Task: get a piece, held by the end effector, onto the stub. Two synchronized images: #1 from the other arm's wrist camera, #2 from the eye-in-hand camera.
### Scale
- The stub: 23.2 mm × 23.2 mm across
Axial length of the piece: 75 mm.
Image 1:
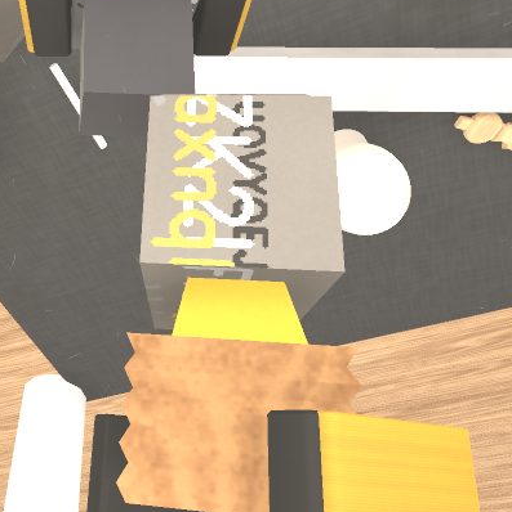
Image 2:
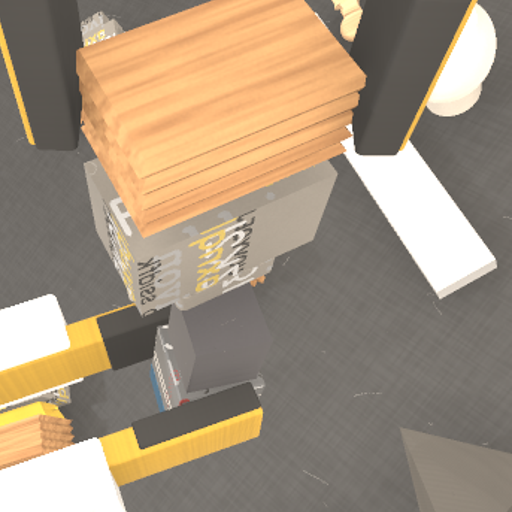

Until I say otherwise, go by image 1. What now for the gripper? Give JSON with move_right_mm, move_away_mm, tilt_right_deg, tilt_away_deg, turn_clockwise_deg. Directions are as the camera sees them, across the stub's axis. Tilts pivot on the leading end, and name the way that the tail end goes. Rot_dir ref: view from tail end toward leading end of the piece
{"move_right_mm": -21.0, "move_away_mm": -4.4, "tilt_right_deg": 3, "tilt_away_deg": 8, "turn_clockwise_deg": 12}
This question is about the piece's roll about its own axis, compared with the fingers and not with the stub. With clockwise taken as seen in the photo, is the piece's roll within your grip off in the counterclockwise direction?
Yes
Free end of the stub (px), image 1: (132, 117)
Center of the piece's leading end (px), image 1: (227, 132)
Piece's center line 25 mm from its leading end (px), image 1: (227, 236)
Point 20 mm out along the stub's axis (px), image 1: (133, 202)
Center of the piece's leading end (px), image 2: (203, 250)
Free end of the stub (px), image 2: (222, 314)
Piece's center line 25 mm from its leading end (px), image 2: (207, 202)
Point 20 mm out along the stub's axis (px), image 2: (234, 275)
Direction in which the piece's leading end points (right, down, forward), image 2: [0.00, 0.41, 0.91]
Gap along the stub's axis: 3.1 mm
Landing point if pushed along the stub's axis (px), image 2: (201, 256)
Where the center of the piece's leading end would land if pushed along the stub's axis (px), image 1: (226, 120)
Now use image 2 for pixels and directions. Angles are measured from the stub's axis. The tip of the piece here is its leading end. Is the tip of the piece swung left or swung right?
It's swung right.
